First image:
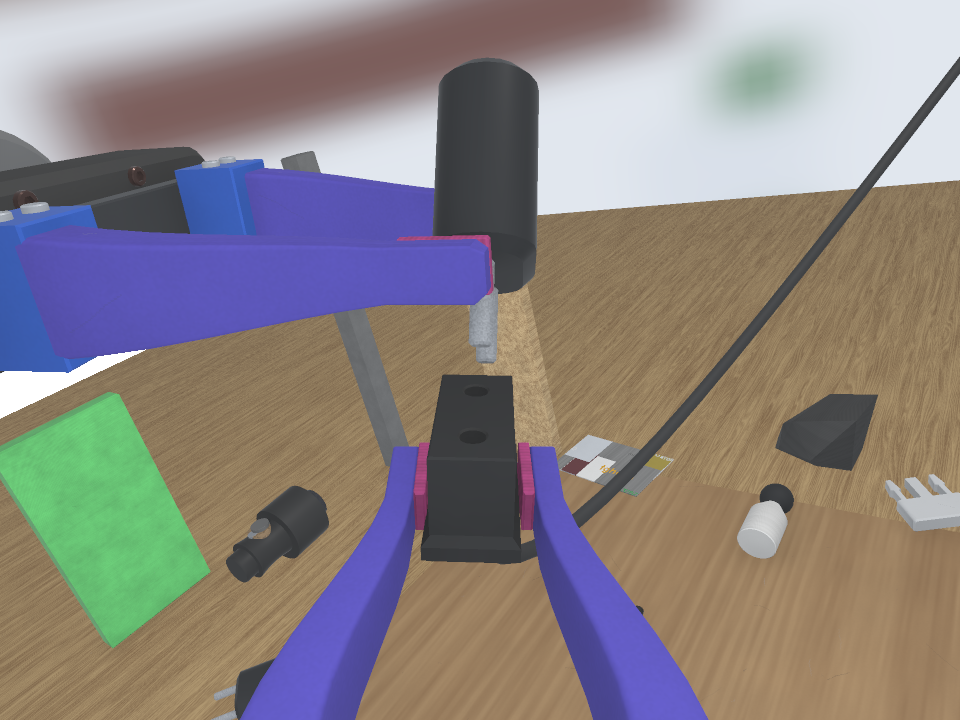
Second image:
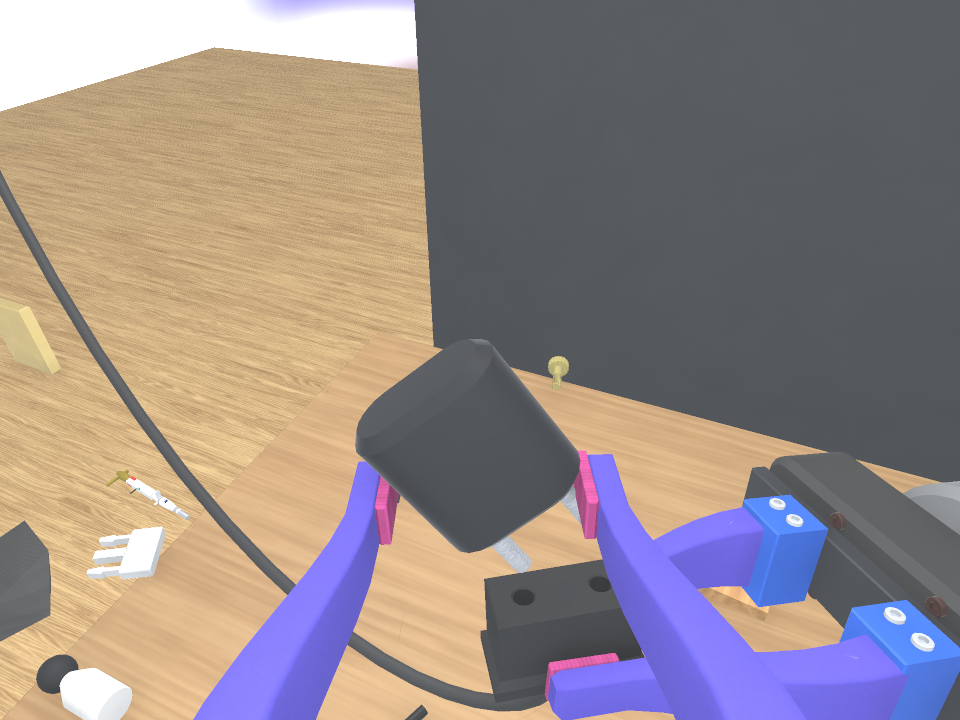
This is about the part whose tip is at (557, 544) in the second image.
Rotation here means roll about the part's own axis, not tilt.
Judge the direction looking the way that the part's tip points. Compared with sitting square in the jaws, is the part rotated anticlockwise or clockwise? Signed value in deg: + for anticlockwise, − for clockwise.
9
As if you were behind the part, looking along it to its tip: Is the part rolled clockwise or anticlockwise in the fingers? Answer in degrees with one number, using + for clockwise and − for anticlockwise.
-9
